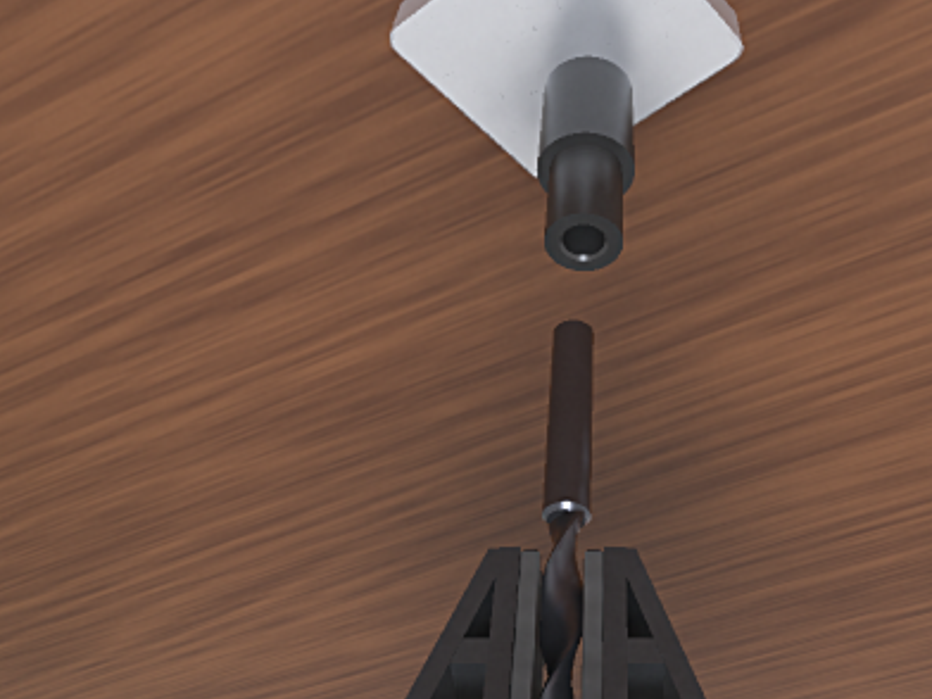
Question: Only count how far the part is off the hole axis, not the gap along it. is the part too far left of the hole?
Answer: yes

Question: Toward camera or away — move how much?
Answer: 0.9 mm toward the camera.

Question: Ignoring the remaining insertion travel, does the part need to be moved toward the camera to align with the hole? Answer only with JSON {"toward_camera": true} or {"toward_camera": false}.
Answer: {"toward_camera": true}
